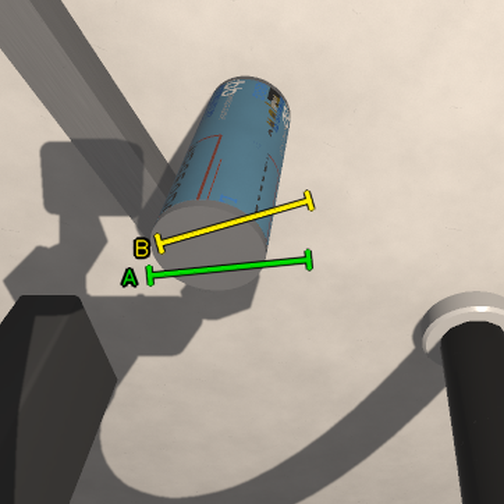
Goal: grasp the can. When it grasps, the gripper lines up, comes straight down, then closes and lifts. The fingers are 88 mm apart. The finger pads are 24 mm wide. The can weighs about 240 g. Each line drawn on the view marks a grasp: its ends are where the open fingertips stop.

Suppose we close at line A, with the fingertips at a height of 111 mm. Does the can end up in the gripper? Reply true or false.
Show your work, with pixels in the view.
Open fingertips: [149, 275] and [308, 259]
Way in: clear.
The fingers overlap it by 23 mm from their tips.
They only catch its edge, so the first finger pushes it aside.
Answer: false
